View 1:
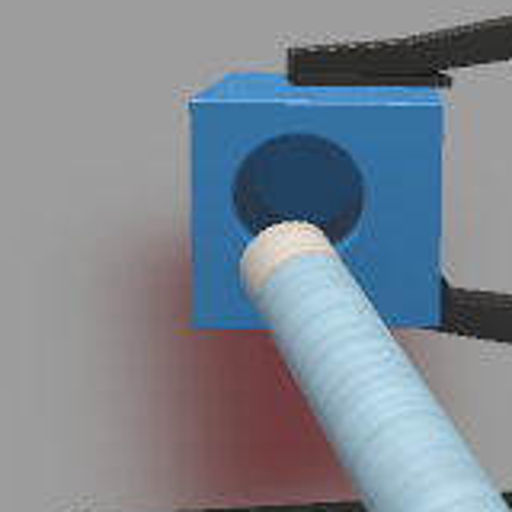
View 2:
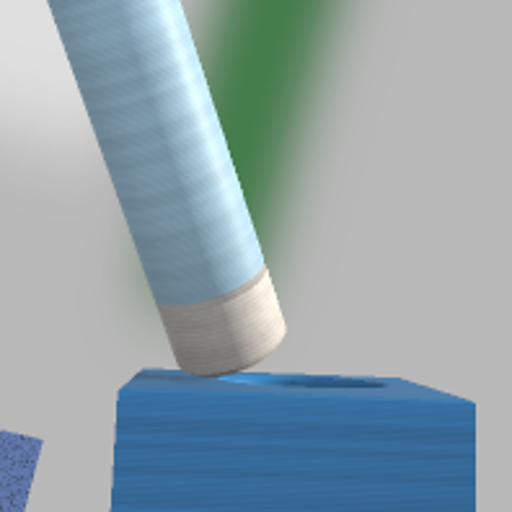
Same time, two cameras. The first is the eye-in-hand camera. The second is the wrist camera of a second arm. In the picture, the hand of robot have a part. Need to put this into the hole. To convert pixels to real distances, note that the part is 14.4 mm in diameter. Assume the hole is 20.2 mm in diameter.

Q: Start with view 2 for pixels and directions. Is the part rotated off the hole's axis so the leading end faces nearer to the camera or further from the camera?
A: Further
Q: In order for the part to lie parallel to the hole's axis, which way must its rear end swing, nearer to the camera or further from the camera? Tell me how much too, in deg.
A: 25 degrees further
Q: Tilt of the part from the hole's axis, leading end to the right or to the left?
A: Right
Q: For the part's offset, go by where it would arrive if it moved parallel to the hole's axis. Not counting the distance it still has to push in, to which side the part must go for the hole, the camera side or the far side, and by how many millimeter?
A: To the camera side, 1.6 mm.
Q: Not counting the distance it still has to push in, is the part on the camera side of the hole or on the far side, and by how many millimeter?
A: On the far side, 1.6 mm.
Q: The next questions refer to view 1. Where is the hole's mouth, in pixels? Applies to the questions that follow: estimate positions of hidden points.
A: [299, 199]
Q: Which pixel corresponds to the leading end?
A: [283, 258]
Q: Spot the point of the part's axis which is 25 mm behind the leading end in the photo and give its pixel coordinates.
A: [340, 352]
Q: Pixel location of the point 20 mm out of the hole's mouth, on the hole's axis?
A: [290, 223]
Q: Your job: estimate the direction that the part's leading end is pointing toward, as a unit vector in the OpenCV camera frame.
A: [-0.49, -0.47, 0.74]
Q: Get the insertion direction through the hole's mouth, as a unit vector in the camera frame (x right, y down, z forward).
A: [-0.14, -0.14, 0.98]
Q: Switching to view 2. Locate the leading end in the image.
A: [233, 350]
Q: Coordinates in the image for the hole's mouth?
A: [303, 381]
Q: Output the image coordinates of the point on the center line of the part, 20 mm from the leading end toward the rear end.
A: [184, 206]
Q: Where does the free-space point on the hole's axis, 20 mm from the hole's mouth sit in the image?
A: [308, 220]
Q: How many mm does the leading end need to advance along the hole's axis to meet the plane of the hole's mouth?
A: 3.3 mm
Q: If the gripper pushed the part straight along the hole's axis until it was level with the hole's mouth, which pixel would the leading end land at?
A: [232, 377]
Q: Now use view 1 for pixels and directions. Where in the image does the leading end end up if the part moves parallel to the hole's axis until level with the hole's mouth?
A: [284, 253]
